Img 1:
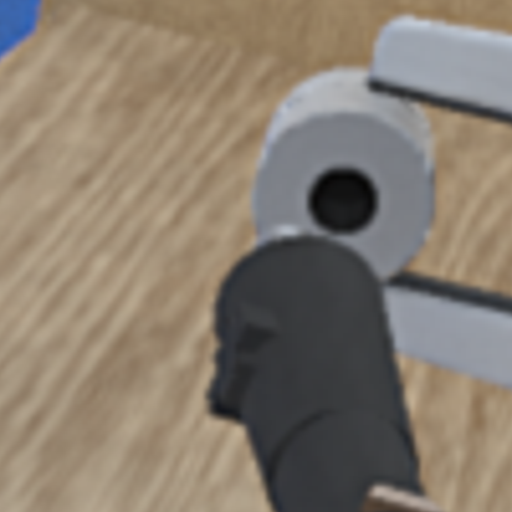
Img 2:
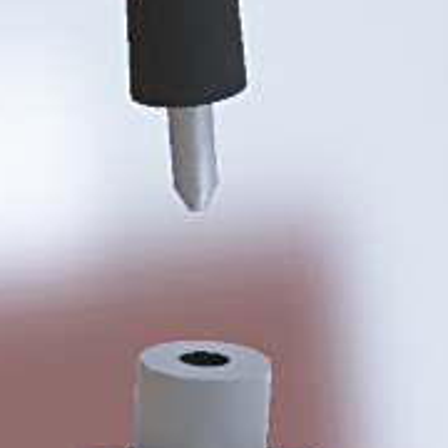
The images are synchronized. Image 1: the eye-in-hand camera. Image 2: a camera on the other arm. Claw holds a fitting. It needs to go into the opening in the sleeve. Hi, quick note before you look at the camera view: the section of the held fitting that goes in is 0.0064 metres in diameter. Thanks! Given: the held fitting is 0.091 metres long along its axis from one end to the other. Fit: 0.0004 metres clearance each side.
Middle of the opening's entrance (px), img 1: [343, 201]
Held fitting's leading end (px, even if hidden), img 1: [279, 242]
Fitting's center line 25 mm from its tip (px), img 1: [307, 347]
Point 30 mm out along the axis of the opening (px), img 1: [336, 261]
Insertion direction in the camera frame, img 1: [0.14, -0.32, 0.94]
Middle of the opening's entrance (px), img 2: [204, 359]
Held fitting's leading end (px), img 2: [197, 207]
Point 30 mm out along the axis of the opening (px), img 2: [215, 154]
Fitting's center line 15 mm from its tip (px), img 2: [189, 107]
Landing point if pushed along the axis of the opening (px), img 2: [190, 347]
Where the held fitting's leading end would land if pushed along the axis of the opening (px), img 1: [288, 200]
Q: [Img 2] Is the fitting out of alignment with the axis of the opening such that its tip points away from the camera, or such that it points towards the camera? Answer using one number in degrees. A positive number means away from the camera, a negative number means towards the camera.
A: 12
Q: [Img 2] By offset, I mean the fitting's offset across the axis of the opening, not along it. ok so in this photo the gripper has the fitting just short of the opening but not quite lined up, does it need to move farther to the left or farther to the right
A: farther to the right
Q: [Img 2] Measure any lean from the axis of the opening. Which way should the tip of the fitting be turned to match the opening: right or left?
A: Left
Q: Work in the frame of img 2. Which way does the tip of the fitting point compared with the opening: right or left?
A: Right
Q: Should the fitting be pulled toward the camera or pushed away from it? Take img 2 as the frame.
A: pulled
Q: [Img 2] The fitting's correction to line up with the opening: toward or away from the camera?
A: Toward
